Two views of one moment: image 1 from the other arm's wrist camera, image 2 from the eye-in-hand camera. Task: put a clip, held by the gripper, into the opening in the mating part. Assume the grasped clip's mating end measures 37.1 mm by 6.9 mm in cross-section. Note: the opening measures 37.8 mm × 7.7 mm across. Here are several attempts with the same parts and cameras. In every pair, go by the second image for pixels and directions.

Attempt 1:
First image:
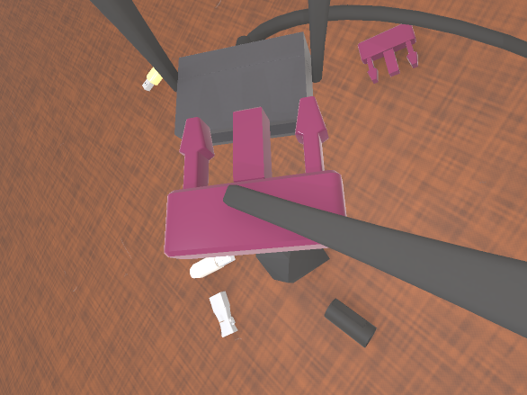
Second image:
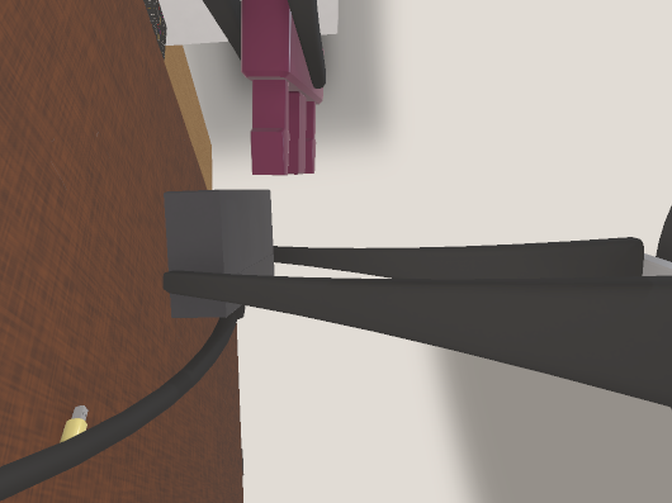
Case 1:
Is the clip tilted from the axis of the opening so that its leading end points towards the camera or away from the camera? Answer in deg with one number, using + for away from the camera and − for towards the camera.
4
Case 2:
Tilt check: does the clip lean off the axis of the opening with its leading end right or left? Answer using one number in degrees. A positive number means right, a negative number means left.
-3
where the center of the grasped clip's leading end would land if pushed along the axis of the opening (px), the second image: (288, 187)
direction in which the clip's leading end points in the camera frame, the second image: [-0.03, 0.99, 0.11]

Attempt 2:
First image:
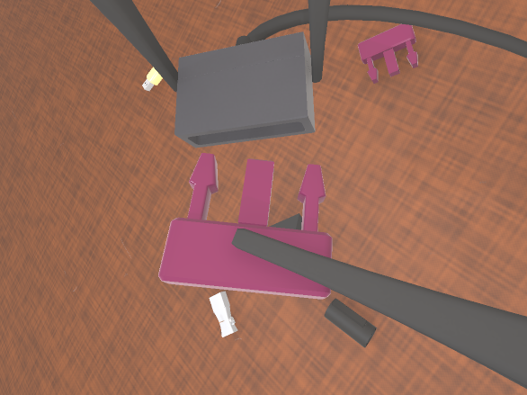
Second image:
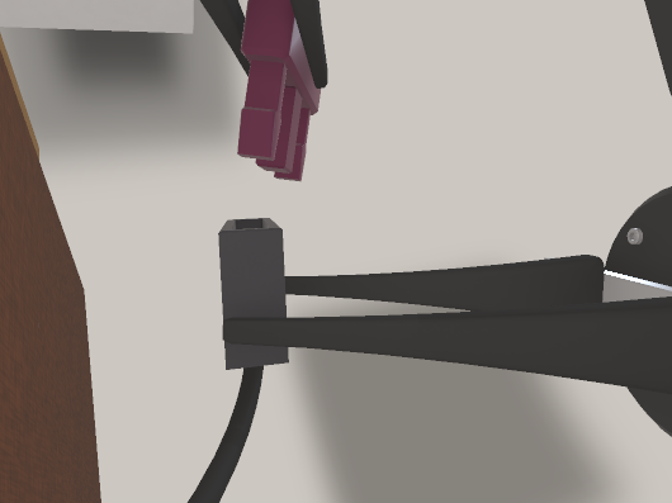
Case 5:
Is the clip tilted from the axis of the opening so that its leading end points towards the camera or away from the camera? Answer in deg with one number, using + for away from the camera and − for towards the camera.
-5
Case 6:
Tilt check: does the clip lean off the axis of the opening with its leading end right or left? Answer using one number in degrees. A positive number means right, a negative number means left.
-11
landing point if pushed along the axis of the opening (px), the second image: (276, 223)
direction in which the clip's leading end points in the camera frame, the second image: [-0.13, 0.99, -0.05]

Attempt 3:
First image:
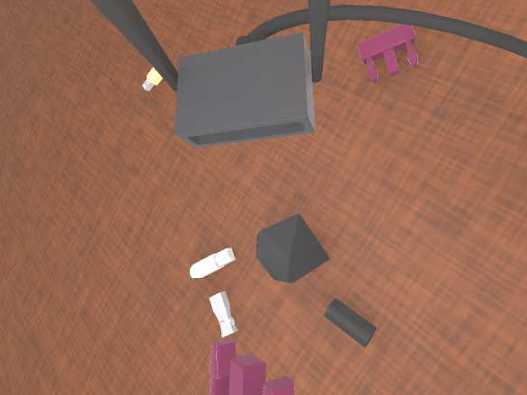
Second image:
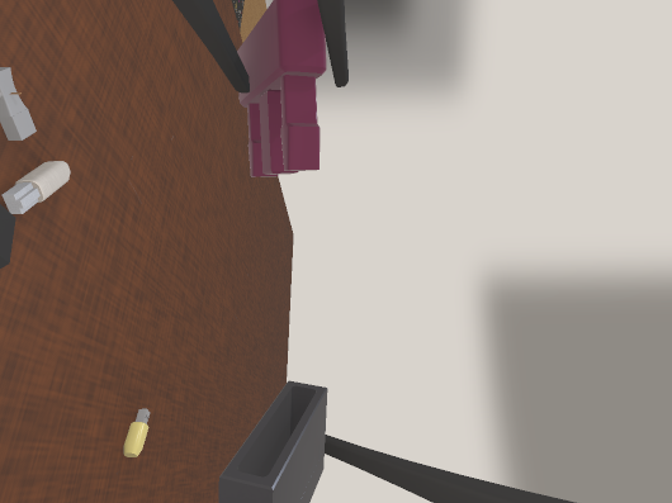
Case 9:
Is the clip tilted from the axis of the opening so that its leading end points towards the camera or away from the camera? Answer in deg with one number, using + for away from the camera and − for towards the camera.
-7
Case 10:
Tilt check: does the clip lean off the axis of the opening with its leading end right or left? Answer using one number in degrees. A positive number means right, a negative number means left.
4
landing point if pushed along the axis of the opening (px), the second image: (274, 422)
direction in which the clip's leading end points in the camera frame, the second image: [0.04, 1.00, 0.06]

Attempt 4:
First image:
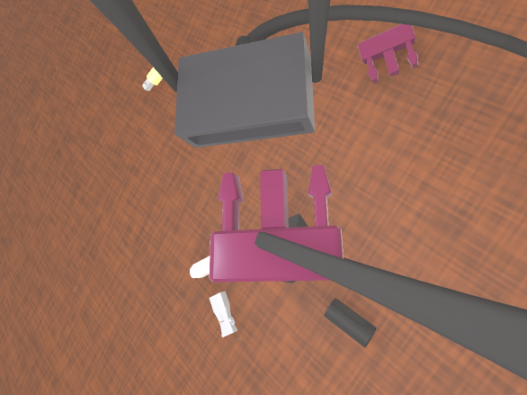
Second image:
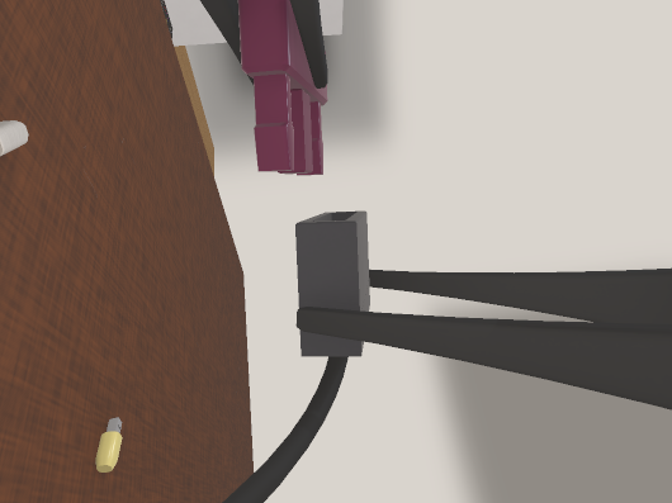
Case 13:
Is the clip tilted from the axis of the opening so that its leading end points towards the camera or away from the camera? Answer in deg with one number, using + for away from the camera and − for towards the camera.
0
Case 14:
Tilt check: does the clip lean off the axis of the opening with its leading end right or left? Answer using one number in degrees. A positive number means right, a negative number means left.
0
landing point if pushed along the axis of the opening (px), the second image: (297, 218)
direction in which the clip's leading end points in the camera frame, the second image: [0.04, 1.00, 0.06]

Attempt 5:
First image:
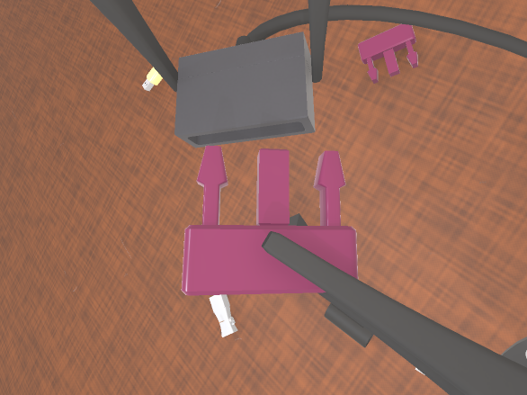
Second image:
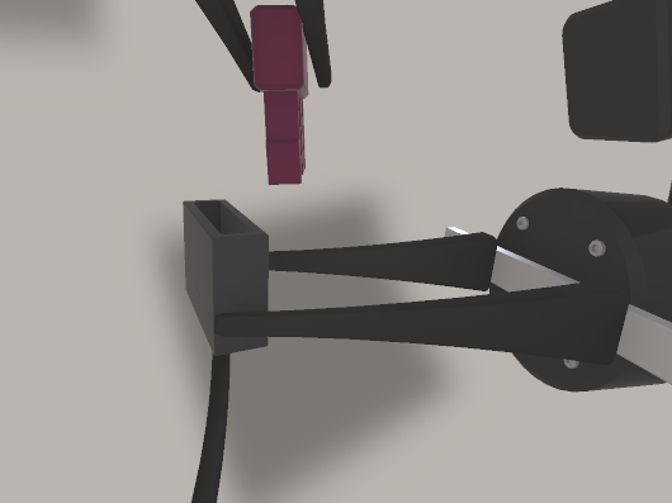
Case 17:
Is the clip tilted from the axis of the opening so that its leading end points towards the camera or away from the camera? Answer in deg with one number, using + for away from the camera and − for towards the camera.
-2
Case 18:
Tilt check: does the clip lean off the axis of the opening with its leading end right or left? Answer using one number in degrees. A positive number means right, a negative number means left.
4
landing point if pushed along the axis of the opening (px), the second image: (288, 223)
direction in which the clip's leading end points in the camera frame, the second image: [0.02, 0.98, 0.21]

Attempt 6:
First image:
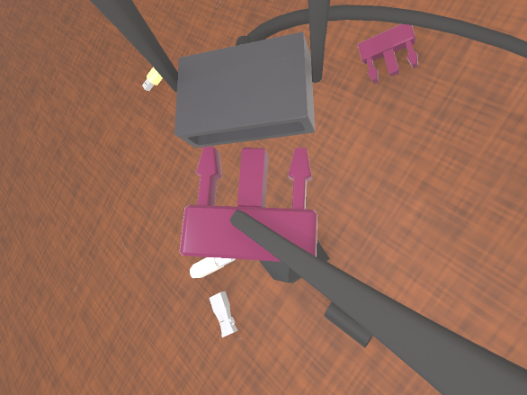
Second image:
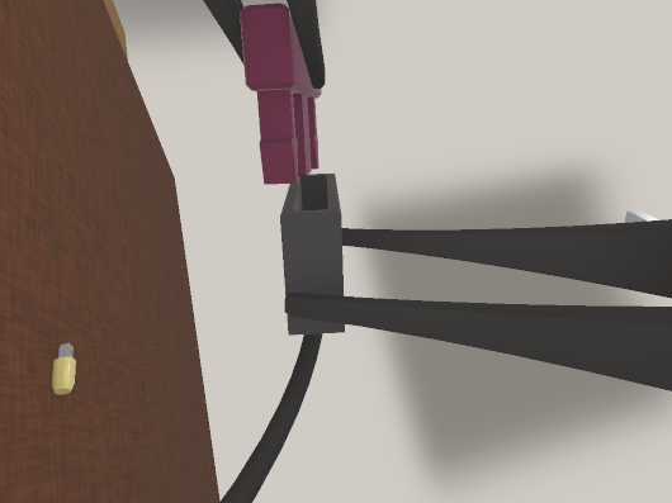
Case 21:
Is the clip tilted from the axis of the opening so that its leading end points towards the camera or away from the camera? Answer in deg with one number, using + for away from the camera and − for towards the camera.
-5
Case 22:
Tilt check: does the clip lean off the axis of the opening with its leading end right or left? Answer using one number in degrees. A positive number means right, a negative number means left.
0
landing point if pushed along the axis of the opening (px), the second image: (296, 192)
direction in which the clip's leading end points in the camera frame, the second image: [0.04, 0.98, 0.20]
